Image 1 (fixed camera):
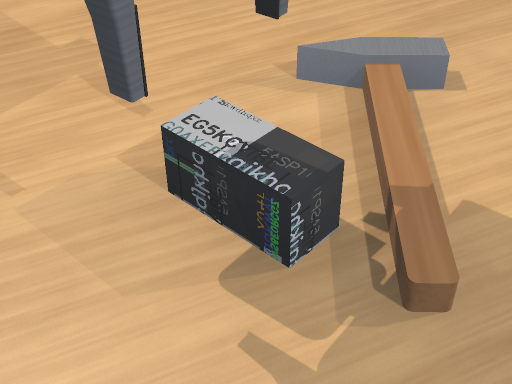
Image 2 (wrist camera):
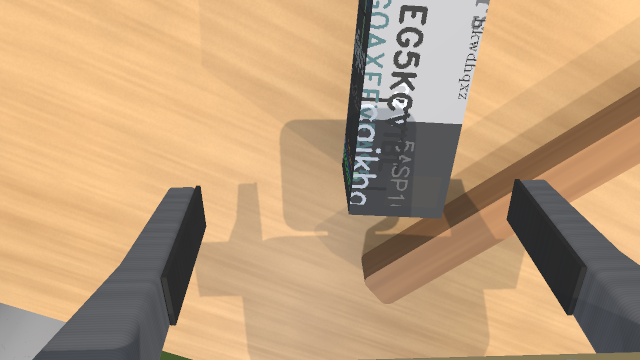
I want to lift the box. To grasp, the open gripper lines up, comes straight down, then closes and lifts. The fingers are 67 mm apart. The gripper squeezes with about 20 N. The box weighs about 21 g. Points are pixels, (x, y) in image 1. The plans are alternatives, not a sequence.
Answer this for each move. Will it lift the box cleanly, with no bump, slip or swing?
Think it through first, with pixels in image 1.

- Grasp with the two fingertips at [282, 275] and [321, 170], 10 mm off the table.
Way in: clear.
The fingers overlap it by 26 mm from their tips.
Width at the pads: 37 mm
Once gripped, the pads press on it about 10° from head-on.
Weight: about 21 g
Center of mass: [249, 176], 30 mm horizontally from the middle of where it's gripped
The pads can hold that.
Answer: Yes.

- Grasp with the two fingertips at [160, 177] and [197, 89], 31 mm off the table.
Way in: clear.
The fingers overlap it by 5 mm from their tips.
They meet a corner or a slope.
That's too steep for friction to hold.
Answer: No.

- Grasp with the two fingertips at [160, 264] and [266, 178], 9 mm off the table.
Way in: a finger hits the box at [257, 123].
Answer: No.

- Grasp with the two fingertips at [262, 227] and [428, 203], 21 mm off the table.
Way in: clear.
The fingers overlap it by 15 mm from their tips.
They only catch its edge, so the first finger pushes it aside.
Answer: No.

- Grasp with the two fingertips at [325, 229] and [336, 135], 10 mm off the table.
Way in: a finger hits the box at [320, 178].
Answer: No.
